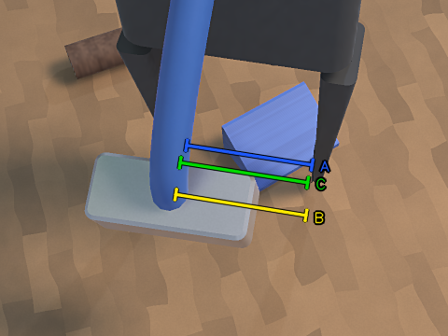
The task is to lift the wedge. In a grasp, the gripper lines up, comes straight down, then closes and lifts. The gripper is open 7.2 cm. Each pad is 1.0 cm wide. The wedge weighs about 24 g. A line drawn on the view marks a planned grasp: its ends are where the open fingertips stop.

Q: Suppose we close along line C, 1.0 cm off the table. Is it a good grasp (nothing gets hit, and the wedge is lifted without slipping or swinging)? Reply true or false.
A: false
